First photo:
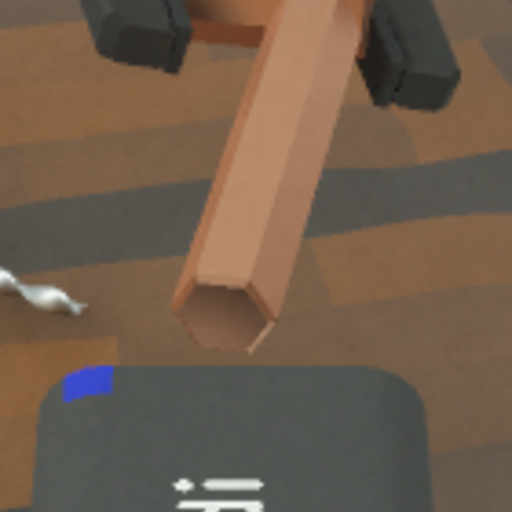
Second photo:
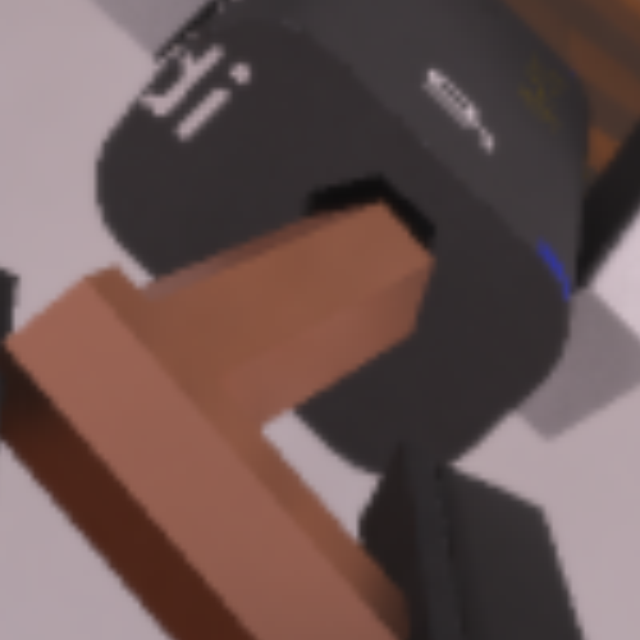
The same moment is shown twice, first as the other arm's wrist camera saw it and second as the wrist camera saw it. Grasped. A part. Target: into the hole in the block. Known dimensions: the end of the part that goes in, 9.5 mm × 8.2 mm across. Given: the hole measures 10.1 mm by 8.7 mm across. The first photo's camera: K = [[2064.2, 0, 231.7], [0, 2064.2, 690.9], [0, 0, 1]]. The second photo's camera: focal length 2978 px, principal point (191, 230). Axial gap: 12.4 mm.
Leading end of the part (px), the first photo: (222, 317)
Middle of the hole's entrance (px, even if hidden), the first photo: (219, 435)
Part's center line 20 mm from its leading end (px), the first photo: (267, 176)
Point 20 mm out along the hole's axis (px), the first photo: (220, 277)
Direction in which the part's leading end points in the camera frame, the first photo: [-0.20, 0.76, -0.62]
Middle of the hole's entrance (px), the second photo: (362, 245)
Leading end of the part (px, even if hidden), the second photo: (362, 274)
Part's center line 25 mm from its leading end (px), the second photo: (248, 332)
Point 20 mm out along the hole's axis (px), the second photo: (329, 333)
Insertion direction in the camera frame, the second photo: [0.15, -0.26, 0.96]
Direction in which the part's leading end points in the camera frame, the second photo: [0.30, -0.11, 0.95]
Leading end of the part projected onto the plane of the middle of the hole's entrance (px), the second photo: (380, 223)
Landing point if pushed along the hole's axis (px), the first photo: (221, 418)
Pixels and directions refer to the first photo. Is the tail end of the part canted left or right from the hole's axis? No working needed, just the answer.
Right
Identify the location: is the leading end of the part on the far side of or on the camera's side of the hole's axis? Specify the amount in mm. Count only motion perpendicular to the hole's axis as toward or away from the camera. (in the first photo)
2.0 mm to the camera's side
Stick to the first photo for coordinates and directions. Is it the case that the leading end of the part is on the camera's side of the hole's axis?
Yes
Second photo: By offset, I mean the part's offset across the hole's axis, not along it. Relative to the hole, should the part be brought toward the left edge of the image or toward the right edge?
It should be brought toward the left edge.
